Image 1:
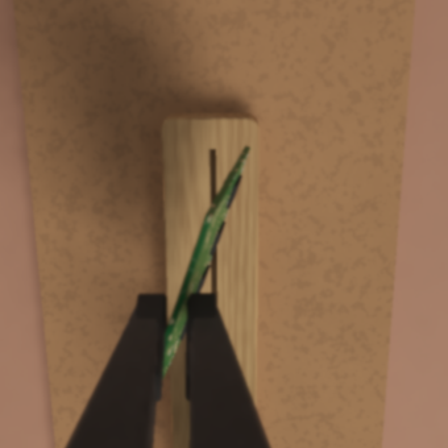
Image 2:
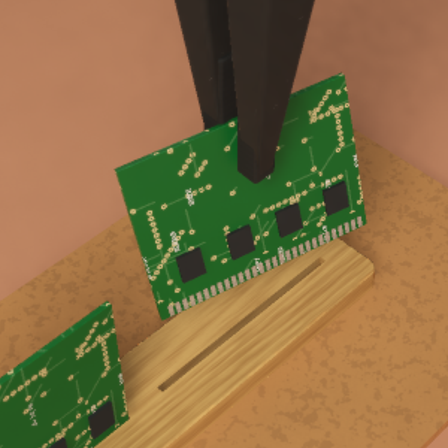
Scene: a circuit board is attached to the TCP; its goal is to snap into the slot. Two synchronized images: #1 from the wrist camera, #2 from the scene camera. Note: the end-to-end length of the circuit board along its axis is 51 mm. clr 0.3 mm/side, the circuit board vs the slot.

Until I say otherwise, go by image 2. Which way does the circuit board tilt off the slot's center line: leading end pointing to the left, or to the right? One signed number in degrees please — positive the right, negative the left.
8

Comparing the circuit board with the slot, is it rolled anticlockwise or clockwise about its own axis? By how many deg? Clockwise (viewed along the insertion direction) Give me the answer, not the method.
19 deg clockwise

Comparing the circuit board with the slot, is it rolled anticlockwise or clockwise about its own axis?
clockwise

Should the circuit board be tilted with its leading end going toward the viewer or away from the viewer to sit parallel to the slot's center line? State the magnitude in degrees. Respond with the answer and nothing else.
5 deg away

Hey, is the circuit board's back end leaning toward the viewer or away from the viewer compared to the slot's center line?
away

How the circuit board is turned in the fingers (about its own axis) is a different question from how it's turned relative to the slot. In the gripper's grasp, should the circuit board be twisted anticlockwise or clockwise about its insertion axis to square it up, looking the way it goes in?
Anticlockwise

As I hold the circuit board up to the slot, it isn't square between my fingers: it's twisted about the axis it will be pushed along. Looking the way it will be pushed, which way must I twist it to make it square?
Counterclockwise

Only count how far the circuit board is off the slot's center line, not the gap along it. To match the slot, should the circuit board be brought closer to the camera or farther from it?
Closer

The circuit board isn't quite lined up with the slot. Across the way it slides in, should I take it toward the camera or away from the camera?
toward
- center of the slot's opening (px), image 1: (213, 244)
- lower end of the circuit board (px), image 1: (214, 241)
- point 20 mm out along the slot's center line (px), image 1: (210, 270)
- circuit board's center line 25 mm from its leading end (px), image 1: (194, 281)
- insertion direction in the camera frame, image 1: [0.09, -0.31, 0.95]
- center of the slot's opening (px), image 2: (245, 320)
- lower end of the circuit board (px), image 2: (266, 269)
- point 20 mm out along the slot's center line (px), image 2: (243, 272)
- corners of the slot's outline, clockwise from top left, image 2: (158, 386), (319, 257), (324, 261), (164, 391)
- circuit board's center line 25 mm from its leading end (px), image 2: (250, 199)
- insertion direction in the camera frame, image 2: [-0.04, 0.74, 0.67]
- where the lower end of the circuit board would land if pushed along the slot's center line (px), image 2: (267, 307)
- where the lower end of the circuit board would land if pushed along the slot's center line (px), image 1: (216, 223)
